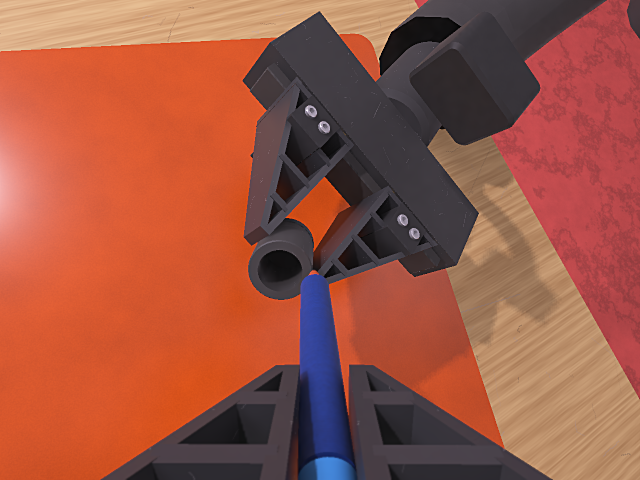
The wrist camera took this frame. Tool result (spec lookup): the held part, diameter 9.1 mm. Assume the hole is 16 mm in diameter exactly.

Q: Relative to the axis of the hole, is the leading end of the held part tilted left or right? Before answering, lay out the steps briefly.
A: Leading end at (313,270)
50 mm back along its center line: (318,346)
If it were straight, that would be at (309,349)
The difference has a component of 8.5 px right
At about 4.22 px/mm, that's 8.5 / 4.22 = 2.0 mm
Its tail end leans asin(2.0 / 50) = 2° that way, so its leading end points left
=> left

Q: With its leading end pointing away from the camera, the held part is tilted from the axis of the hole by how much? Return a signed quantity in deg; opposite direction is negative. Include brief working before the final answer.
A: If it were straight, the held part would be seen about 22° from end-on
It's seen about 21° from end-on
Its tail end leans 22 - 21 = 1° toward the camera, so its leading end points away from the camera
=> 1

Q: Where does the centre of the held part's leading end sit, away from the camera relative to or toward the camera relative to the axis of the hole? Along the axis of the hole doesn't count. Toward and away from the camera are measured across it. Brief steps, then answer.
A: Leading end at (313,270), hole at (280,271)
Gap along the axis ≈ 0.2 mm
Pushed straight in, it lands at (313,269)
Its miss has a component of 6.4 px toward the camera
Scale that way ≈ 2.61 px/mm
Offset = 6.4 / 2.61 = 2.5 mm
=> toward

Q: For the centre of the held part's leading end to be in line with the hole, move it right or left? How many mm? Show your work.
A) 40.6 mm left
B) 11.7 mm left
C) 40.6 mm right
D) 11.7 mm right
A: Leading end at (313,270), hole at (280,271)
Gap along the axis ≈ 0.2 mm
Pushed straight in, it lands at (313,269)
Its miss has a component of 33.0 px right
Scale that way ≈ 2.82 px/mm
Offset = 33.0 / 2.82 = 11.7 mm
=> B
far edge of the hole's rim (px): (277,291)
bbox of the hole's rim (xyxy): [257, 250, 302, 291]
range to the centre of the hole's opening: 14.5 cm
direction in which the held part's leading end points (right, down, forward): [-0.02, -0.29, 0.96]
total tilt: 3°
